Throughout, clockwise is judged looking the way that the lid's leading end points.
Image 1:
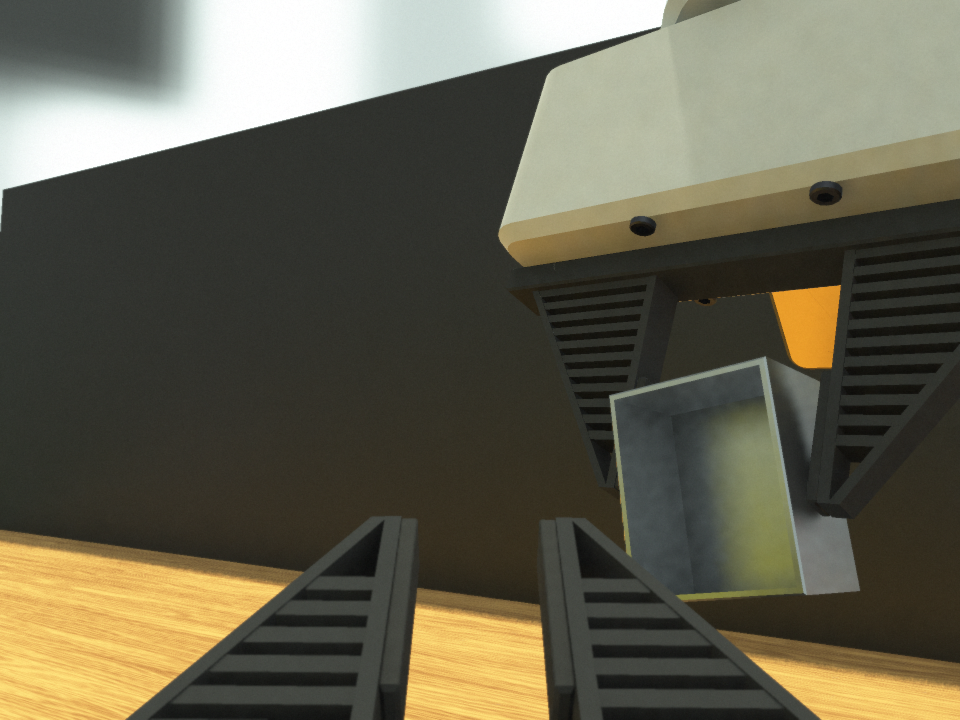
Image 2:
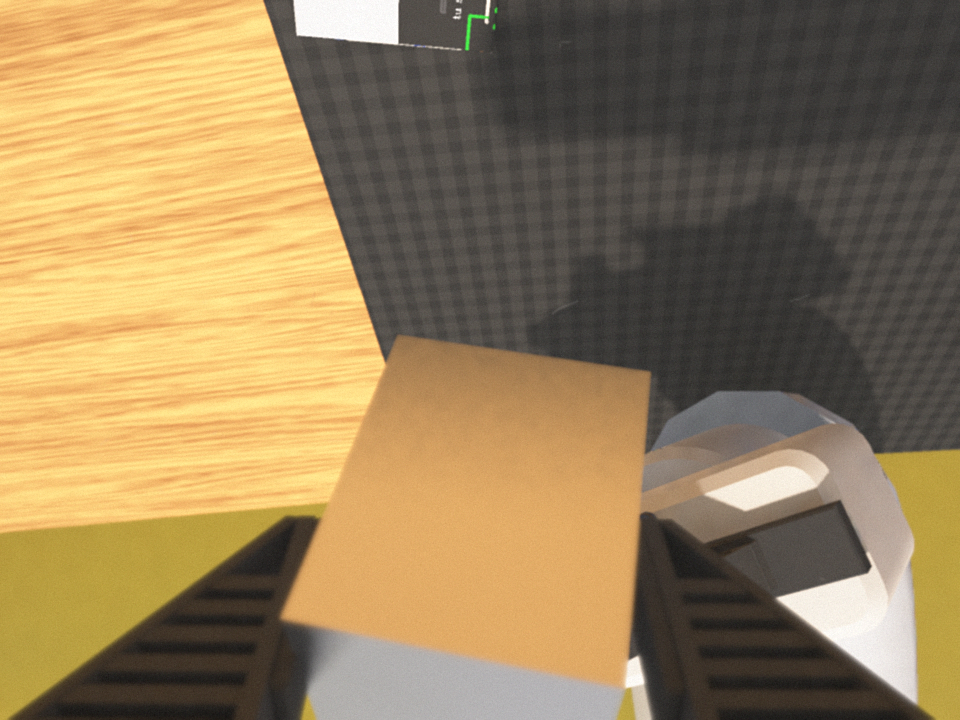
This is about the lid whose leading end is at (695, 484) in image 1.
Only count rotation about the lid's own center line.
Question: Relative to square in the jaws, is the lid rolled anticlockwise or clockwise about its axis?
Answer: clockwise
